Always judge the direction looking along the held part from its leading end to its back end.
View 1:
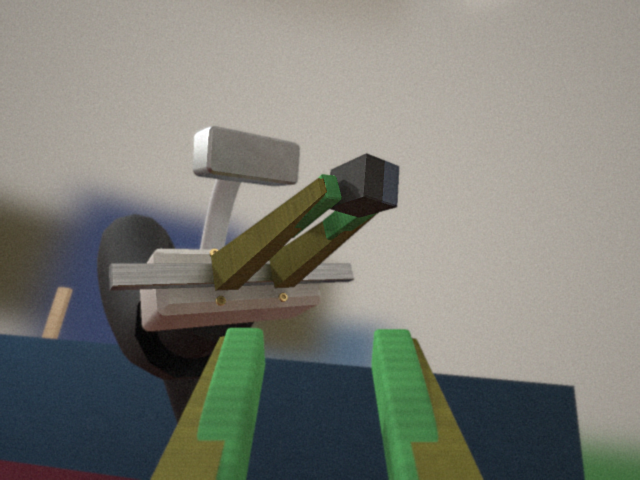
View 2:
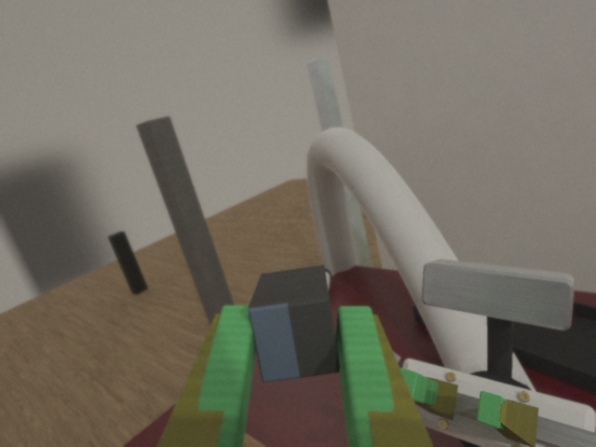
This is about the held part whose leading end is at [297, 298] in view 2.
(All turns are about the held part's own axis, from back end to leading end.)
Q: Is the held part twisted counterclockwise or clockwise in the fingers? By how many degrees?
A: clockwise, 9°
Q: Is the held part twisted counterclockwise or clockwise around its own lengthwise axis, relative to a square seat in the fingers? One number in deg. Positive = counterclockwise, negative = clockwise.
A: -9
